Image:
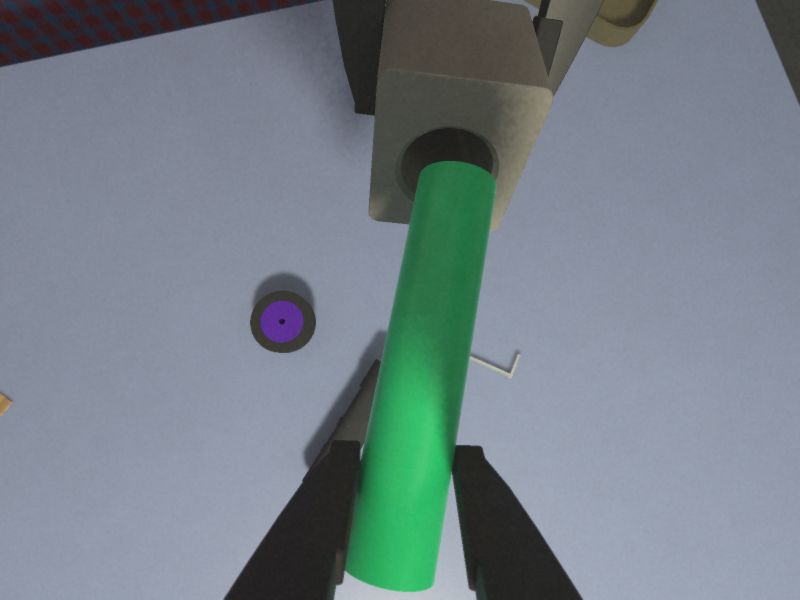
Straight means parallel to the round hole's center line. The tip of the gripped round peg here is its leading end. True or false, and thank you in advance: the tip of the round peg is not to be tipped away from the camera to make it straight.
False
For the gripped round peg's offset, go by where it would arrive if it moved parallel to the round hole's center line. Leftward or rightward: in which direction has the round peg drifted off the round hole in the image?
Rightward
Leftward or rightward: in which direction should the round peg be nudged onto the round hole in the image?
Leftward
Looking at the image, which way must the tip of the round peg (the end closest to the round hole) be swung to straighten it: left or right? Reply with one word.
left
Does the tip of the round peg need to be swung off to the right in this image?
No.
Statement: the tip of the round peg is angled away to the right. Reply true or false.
true
